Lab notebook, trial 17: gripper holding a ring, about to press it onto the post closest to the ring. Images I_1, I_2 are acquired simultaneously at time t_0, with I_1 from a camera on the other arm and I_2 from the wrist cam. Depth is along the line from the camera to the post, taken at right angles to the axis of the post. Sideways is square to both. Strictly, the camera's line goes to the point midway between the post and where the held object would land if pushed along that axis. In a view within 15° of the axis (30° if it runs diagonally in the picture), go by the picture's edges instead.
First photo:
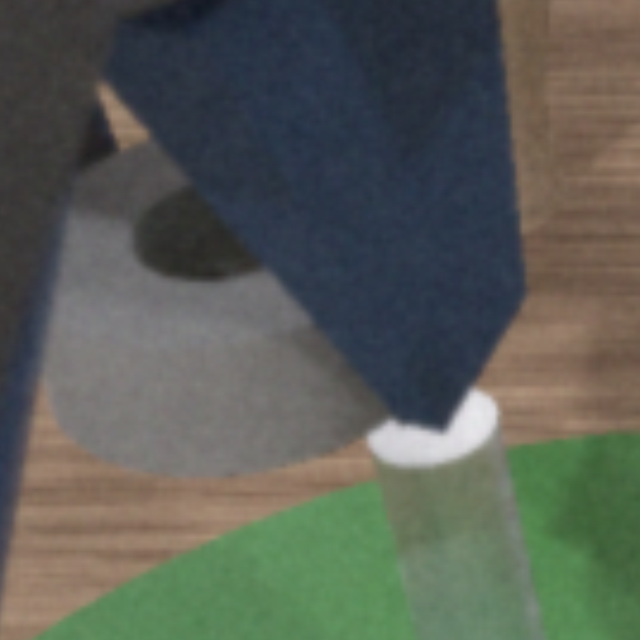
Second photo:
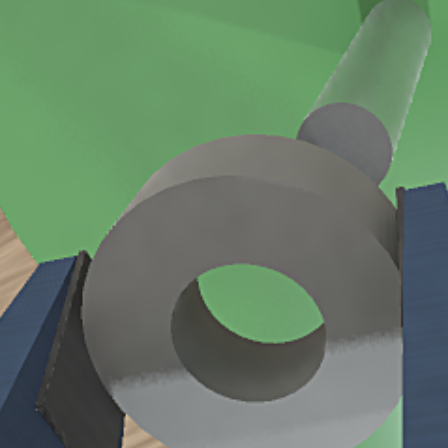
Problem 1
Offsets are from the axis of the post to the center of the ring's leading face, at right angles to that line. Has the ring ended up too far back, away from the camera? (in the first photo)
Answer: No
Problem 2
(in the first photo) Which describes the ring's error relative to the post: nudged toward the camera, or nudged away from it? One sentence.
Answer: It's nudged toward the camera.
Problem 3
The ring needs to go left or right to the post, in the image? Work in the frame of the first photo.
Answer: Right
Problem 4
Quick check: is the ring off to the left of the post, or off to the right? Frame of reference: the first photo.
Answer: It's off to the left.
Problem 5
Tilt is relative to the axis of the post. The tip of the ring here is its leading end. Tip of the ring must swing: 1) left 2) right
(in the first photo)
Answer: 2
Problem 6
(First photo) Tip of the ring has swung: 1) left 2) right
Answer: 1
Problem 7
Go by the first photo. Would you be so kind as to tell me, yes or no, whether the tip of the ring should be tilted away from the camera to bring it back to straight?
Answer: No
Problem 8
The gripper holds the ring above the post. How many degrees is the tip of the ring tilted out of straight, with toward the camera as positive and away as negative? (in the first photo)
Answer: -2°
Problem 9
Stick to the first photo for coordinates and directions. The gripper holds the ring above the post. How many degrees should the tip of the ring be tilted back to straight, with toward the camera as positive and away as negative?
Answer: +2°
